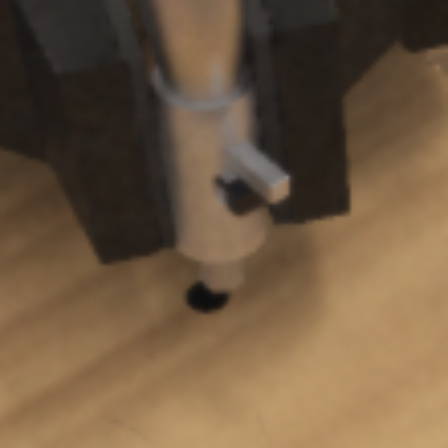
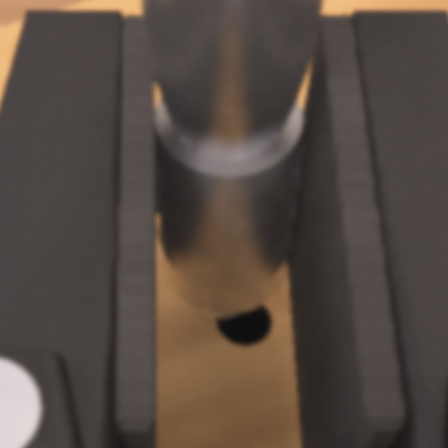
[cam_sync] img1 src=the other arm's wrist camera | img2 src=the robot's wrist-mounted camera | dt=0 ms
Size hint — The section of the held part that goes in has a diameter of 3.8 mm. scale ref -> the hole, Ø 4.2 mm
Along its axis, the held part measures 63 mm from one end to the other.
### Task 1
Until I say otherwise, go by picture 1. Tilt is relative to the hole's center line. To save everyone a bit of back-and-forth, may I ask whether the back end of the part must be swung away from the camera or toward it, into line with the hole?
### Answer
Toward
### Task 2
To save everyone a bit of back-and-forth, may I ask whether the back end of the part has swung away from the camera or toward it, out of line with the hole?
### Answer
Away
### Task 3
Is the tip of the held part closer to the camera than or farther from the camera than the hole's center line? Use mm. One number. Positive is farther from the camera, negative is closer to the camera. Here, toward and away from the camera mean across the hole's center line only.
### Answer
-0.6
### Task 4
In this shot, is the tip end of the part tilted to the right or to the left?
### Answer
It's tilted to the left.
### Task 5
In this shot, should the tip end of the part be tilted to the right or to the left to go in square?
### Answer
It should be tilted to the right.
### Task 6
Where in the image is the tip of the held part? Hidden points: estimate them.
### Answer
(222, 278)
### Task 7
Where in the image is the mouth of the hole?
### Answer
(207, 296)
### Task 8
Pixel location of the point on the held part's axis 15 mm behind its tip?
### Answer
(209, 144)
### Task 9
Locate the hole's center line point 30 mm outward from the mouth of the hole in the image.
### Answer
(161, 21)
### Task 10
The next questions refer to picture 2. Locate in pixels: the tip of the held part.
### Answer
(224, 295)
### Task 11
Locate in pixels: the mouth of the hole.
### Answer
(244, 321)
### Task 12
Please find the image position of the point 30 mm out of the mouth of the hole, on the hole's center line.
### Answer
(283, 49)
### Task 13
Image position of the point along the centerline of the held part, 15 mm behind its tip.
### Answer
(227, 181)
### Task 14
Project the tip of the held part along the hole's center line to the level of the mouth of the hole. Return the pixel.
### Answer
(222, 312)
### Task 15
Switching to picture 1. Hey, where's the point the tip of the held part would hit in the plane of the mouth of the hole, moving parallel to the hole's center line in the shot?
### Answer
(226, 298)
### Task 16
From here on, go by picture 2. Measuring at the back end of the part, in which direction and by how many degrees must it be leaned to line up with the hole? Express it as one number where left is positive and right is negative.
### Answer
-2.2°
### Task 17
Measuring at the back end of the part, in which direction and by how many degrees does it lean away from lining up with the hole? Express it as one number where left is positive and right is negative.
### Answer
+2.2°
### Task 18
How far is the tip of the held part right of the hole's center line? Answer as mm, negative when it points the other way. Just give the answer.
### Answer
-1.7
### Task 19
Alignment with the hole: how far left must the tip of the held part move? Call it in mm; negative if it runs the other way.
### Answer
-1.7
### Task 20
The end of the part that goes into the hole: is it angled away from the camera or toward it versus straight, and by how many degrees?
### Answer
Away from the camera, 1.7°
